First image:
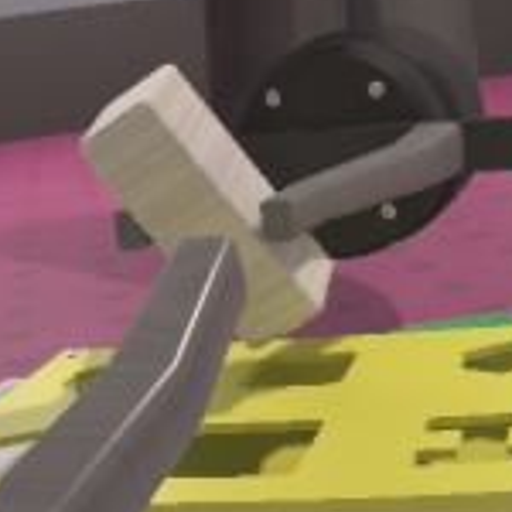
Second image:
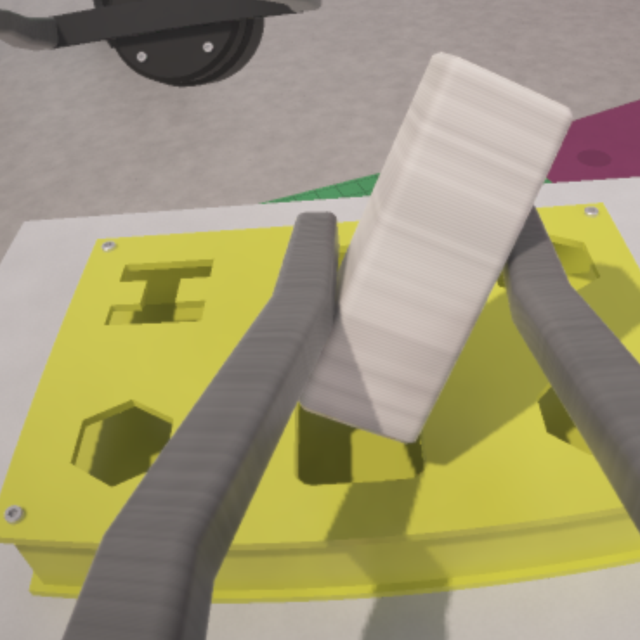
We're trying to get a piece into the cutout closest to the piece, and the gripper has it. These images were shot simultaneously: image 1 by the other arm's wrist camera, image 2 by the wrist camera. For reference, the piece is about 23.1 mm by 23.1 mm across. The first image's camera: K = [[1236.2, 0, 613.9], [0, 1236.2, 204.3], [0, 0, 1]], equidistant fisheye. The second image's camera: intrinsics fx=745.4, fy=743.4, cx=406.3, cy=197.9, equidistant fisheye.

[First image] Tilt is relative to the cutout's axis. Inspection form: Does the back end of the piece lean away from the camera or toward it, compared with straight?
The back end leans 10° toward the camera.

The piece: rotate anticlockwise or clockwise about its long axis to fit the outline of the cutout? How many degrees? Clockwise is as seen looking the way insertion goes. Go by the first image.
Anticlockwise, 4°

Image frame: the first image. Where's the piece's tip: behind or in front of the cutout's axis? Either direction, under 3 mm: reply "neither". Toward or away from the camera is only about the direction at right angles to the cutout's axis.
Behind

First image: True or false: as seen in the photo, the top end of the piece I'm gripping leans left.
True
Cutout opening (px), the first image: (299, 368)
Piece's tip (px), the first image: (294, 308)
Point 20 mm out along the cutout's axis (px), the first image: (288, 290)
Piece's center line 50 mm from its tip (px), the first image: (166, 156)
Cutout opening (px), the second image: (358, 432)
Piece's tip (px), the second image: (354, 400)
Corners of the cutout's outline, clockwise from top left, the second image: (298, 392), (413, 383), (425, 475), (296, 484)
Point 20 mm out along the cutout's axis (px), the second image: (350, 365)
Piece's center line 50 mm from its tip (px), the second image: (463, 163)
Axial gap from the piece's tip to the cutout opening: 14.4 mm
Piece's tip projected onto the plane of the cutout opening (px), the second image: (359, 446)
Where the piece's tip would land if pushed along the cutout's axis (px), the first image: (302, 363)
